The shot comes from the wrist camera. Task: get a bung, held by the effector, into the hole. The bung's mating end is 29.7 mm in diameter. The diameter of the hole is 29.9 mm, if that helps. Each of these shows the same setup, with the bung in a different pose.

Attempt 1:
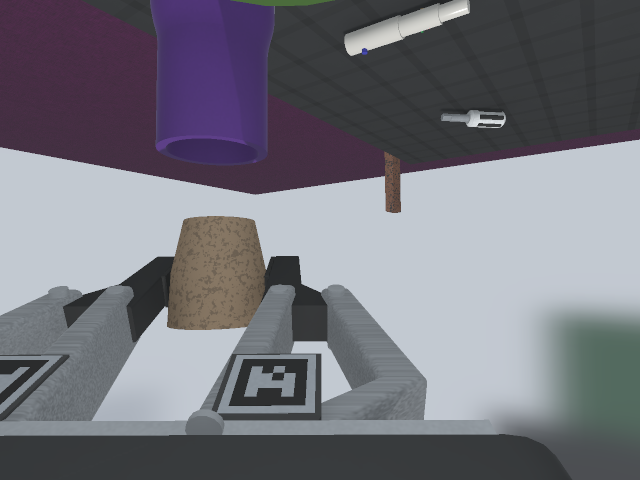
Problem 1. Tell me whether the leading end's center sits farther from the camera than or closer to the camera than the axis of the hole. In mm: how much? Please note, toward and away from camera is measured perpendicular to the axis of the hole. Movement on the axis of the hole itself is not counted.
2.3 mm closer
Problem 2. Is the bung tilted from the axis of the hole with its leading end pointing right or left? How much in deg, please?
0°
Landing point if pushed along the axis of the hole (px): (220, 151)

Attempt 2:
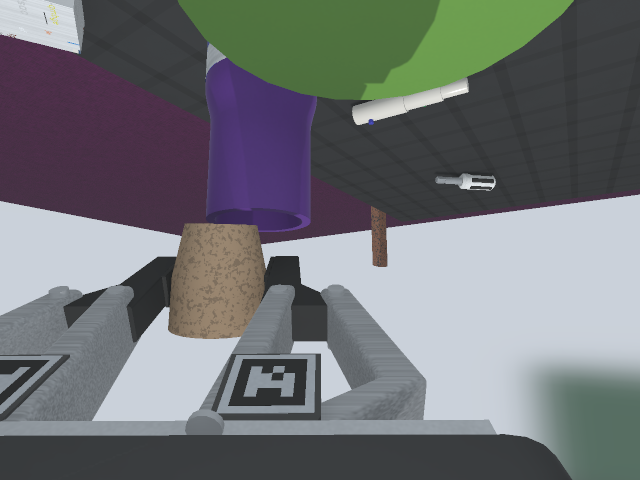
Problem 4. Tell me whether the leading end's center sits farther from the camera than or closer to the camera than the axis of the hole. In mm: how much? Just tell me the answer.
6.9 mm closer
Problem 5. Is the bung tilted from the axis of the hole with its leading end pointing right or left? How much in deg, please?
1° left
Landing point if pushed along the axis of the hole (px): (222, 215)

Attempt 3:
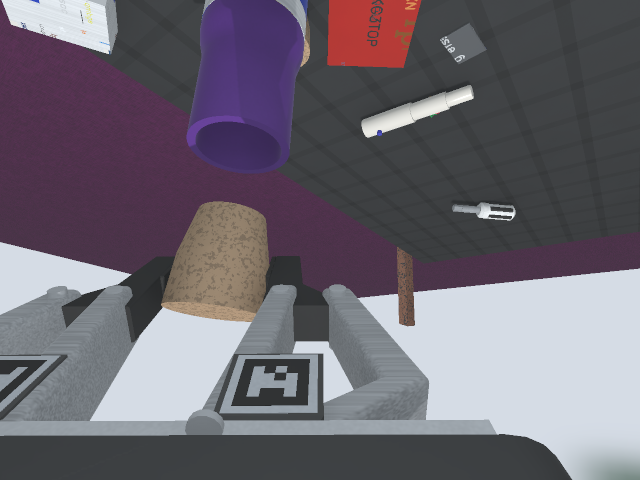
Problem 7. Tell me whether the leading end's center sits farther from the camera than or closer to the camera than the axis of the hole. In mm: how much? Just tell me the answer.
2.7 mm farther
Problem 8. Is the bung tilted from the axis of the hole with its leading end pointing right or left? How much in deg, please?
3° right
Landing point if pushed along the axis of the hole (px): (241, 152)

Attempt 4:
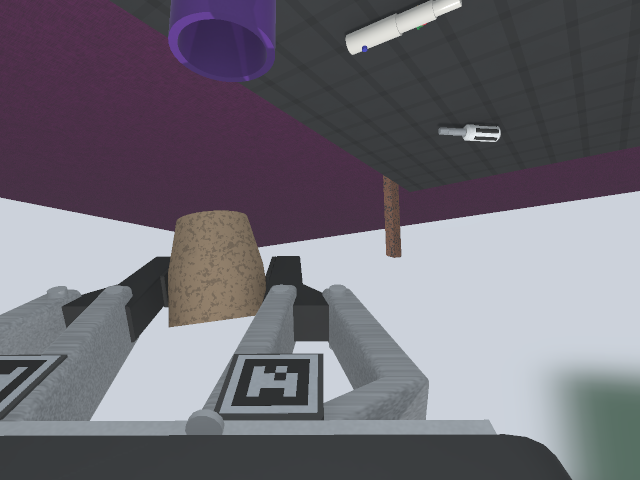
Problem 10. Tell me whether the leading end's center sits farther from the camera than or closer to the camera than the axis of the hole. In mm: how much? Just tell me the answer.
5.7 mm farther
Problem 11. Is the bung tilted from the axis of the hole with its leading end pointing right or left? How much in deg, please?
8° left
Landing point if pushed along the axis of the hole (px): (220, 61)

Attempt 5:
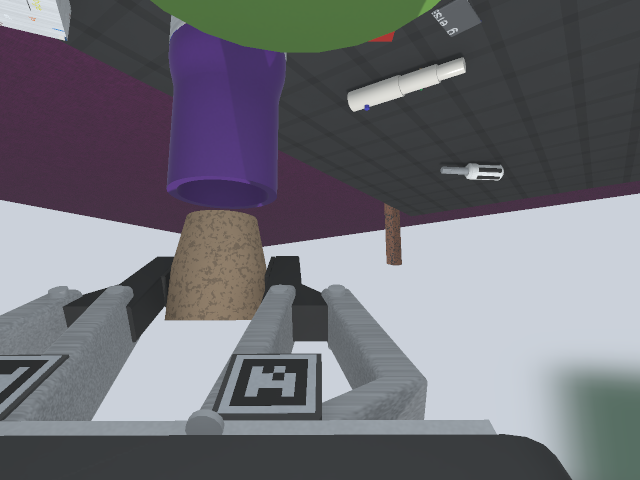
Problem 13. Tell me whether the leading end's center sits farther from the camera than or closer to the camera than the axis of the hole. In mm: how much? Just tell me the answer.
0.0 mm
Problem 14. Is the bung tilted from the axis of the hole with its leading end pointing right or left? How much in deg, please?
0°
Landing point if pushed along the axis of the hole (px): (223, 194)

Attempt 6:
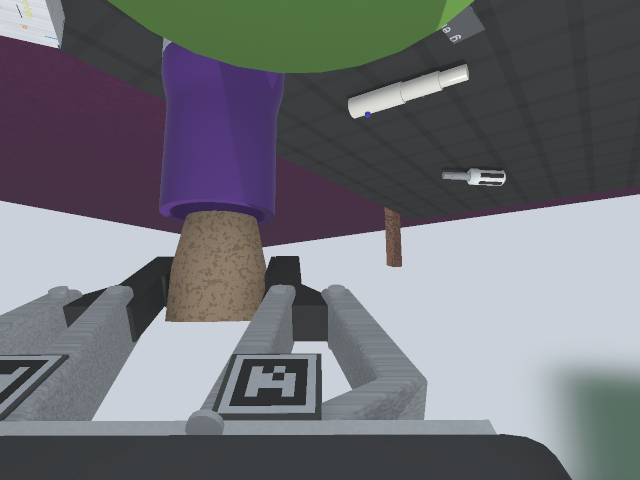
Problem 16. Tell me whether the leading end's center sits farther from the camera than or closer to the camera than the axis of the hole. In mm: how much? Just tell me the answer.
3.8 mm farther
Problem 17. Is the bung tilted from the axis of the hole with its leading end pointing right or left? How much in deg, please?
0°
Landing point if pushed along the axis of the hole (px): (222, 218)

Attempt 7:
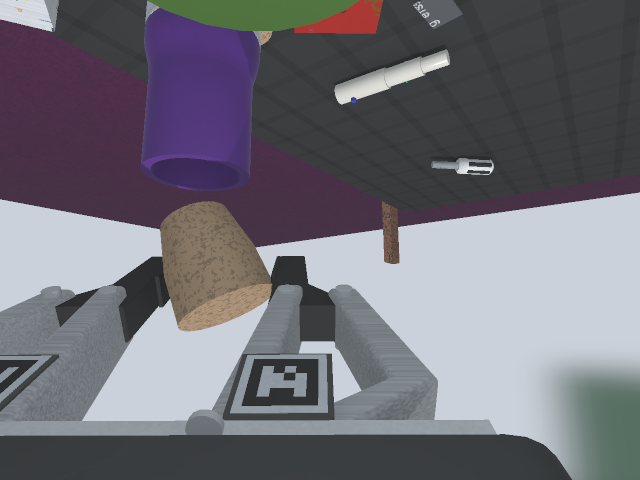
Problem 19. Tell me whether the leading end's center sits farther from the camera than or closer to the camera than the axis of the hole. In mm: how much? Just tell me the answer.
0.1 mm farther
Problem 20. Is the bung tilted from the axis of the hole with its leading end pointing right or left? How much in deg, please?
21° left
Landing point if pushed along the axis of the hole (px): (197, 175)

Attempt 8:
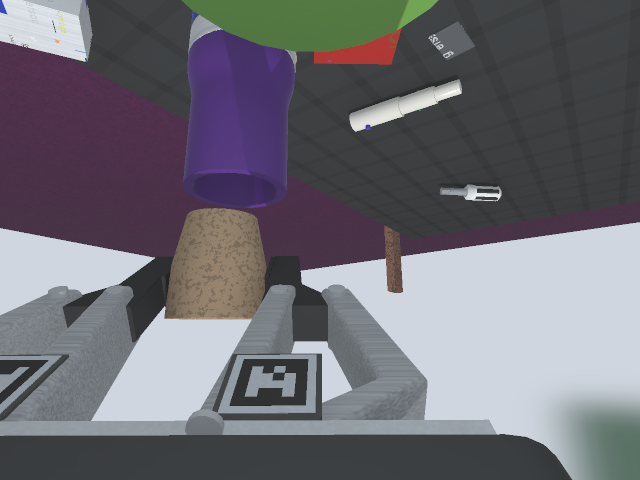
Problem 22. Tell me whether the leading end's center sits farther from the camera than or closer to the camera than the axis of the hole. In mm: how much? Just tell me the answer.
4.9 mm closer
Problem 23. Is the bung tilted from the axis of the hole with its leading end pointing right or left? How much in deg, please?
1° left
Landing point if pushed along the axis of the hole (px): (225, 184)
